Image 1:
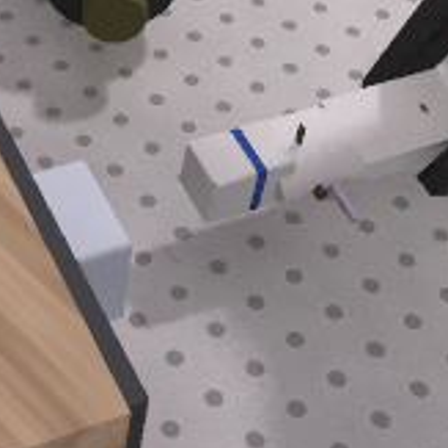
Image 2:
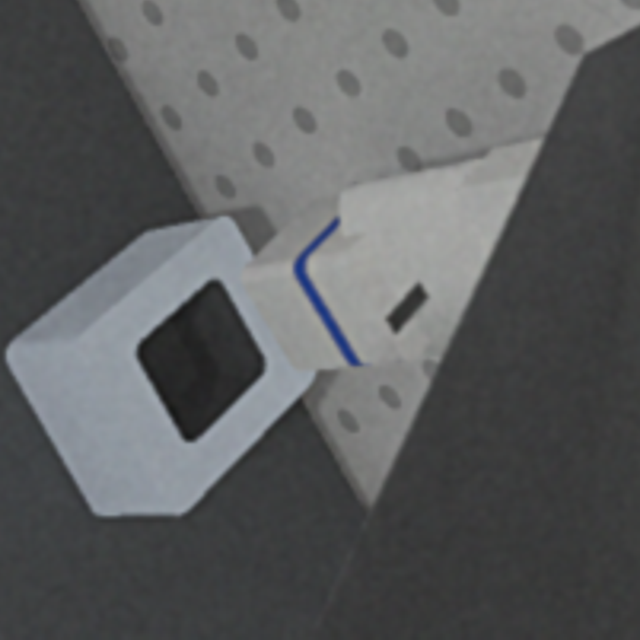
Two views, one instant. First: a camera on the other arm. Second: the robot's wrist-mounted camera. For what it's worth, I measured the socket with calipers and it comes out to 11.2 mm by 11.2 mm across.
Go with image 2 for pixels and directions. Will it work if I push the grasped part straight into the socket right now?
No. Turn the grasped part 2.2 deg clockwise, as seen from its back end. Move the grasped part 5.2 mm toward the bottom of the picture and 2.5 mm further from the camera. Then guide it straight in.
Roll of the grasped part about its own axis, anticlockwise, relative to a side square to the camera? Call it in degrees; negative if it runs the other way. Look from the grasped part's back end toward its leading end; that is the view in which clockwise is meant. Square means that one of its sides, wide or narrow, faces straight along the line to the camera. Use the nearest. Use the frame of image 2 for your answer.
+32.8
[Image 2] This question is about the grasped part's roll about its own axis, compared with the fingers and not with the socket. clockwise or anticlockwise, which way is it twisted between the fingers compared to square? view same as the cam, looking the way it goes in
clockwise
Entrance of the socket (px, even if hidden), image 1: (102, 238)
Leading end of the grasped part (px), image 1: (196, 183)
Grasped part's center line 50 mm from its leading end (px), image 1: (443, 110)
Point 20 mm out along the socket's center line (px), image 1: (211, 205)
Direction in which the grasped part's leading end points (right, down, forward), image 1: [-0.93, 0.25, -0.26]
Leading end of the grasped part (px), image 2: (306, 284)
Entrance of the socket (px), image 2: (203, 358)
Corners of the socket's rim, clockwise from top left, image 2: (130, 348), (217, 272), (271, 368), (188, 450)
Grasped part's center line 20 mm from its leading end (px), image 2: (454, 262)
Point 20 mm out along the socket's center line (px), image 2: (330, 344)
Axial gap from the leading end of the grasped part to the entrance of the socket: 20.2 mm
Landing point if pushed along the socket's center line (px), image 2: (179, 303)
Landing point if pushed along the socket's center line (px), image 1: (88, 215)
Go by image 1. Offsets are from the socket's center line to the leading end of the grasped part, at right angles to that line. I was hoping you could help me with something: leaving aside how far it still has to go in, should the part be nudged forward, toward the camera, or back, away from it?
forward
